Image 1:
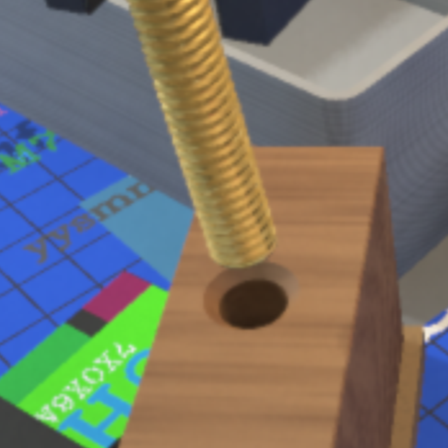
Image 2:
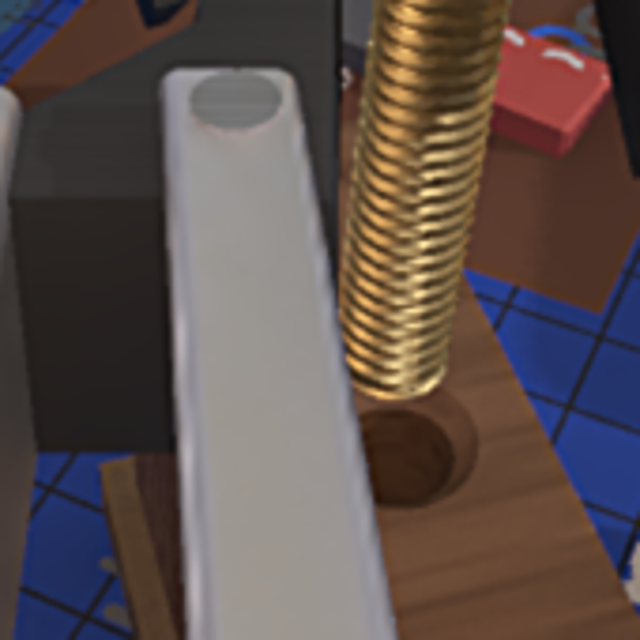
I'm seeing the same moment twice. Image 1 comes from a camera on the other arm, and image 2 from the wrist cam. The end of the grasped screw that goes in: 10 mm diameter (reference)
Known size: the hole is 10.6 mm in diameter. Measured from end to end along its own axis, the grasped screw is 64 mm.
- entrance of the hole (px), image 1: (251, 294)
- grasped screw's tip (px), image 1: (244, 248)
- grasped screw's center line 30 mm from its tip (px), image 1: (190, 72)
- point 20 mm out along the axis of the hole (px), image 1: (228, 193)
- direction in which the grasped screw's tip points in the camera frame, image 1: [0.14, 0.72, 0.68]
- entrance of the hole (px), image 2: (394, 439)
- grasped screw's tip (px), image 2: (387, 358)
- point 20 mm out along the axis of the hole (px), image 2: (400, 270)
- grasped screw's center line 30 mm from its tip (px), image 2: (430, 78)
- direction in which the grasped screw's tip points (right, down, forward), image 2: [-0.08, 0.84, 0.53]
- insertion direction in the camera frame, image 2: [0.00, 0.85, 0.53]
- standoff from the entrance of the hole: 10 mm
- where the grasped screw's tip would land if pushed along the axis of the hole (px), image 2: (384, 438)
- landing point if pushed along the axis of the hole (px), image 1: (255, 296)

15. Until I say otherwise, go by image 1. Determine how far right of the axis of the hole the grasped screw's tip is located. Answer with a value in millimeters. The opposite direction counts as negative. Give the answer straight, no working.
+1

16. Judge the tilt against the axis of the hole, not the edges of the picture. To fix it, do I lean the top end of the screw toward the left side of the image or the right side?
Right side

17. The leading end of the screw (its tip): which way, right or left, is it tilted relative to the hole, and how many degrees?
Right, 4°

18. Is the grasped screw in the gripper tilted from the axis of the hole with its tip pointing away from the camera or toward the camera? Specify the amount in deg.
toward, 3°

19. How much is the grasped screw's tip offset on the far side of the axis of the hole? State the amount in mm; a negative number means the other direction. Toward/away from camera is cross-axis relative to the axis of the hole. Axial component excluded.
-1

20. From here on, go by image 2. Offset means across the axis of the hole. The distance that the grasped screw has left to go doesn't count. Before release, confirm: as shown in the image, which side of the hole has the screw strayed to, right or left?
Left

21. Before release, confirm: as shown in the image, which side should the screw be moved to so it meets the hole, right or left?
Right
